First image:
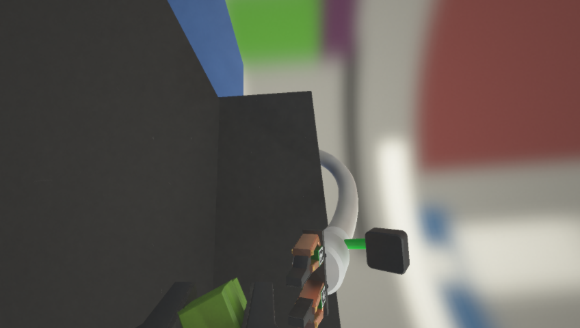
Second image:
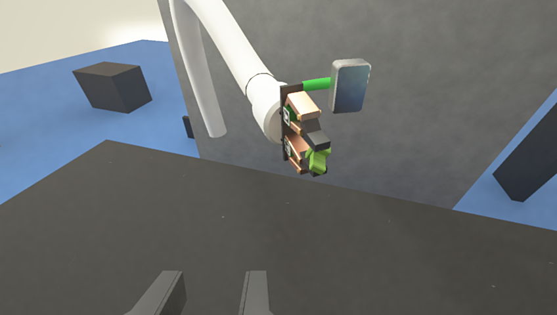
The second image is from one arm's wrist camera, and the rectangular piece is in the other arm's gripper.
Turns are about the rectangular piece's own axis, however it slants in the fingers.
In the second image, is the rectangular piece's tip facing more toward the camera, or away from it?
toward

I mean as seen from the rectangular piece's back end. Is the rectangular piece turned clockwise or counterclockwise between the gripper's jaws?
counterclockwise

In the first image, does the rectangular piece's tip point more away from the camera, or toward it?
away

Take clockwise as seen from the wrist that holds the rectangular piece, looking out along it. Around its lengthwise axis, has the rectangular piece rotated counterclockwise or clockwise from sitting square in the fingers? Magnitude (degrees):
counterclockwise, 27°

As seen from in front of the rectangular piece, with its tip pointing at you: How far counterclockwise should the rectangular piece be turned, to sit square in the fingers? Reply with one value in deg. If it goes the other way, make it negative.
27

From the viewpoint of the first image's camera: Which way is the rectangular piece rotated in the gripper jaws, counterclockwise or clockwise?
counterclockwise
